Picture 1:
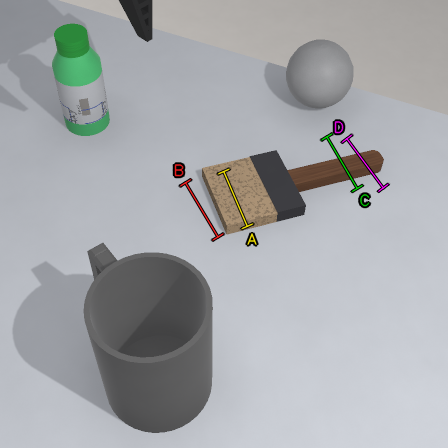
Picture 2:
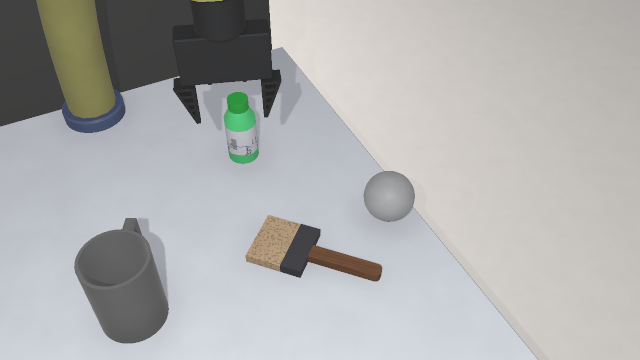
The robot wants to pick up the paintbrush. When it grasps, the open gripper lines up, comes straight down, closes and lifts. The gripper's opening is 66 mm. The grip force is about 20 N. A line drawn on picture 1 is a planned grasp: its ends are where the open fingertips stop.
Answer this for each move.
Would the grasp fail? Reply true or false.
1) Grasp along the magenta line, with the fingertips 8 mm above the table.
false
